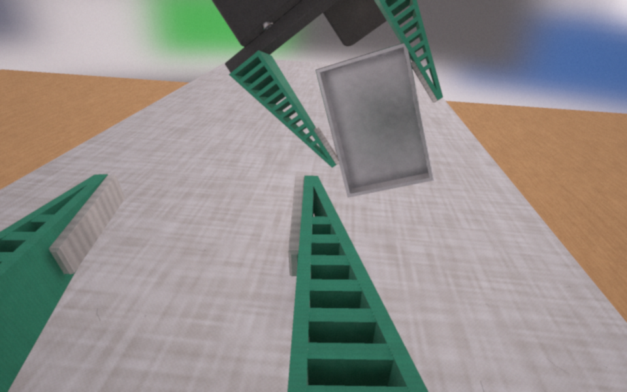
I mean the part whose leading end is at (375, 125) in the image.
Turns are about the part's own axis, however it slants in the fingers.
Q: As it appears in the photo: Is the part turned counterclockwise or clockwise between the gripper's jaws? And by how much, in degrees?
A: 19° clockwise
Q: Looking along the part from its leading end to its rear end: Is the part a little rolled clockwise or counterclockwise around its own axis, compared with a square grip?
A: clockwise
